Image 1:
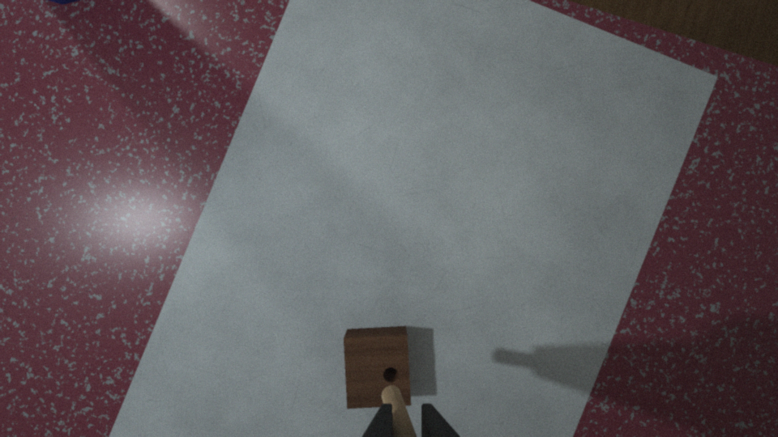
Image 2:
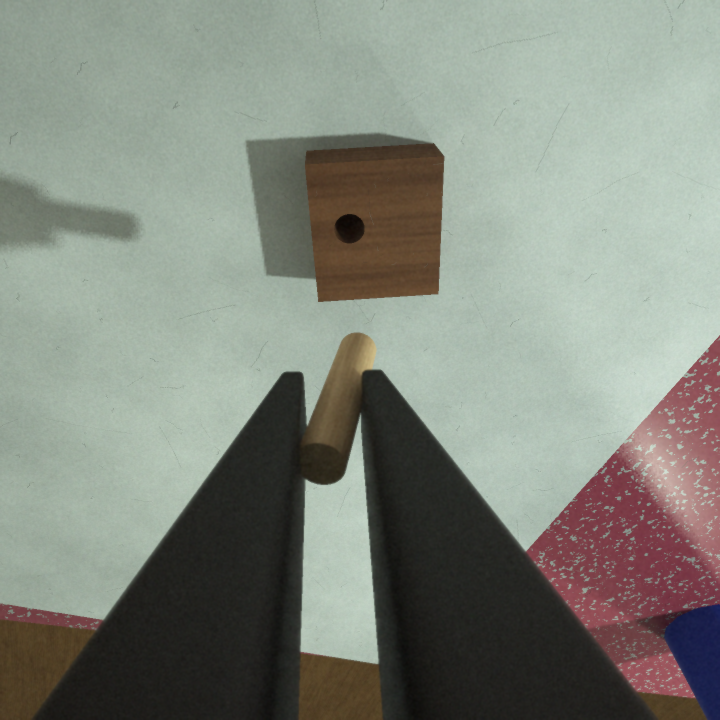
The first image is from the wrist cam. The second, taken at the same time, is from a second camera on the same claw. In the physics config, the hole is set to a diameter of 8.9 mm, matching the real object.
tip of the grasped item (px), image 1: x=390, y=394
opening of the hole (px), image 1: x=390, y=374
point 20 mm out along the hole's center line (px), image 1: x=391, y=393
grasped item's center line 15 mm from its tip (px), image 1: x=398, y=417
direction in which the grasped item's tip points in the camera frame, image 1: [-0.20, -0.09, 0.98]
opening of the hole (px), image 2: x=349, y=228
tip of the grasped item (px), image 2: x=358, y=349
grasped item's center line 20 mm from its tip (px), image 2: x=343, y=392
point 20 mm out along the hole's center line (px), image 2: x=352, y=255
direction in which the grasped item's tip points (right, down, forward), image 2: [0.14, -0.46, 0.88]
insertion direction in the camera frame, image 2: [-0.06, -0.55, 0.83]
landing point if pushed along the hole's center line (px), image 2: x=350, y=269
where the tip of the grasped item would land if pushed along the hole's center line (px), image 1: x=390, y=353
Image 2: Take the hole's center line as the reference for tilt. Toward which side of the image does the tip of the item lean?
Right
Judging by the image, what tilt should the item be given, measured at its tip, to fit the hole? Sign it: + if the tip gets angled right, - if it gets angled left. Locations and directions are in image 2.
-11°
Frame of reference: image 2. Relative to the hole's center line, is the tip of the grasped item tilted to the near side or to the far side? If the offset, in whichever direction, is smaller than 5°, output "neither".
far side
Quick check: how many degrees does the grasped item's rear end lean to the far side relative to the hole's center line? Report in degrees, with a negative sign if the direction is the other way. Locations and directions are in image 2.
-7
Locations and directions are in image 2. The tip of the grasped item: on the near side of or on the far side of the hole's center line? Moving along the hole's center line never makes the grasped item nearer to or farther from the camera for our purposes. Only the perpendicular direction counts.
far side
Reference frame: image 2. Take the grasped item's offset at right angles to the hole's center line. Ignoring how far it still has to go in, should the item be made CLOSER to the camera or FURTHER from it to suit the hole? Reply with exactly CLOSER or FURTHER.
CLOSER
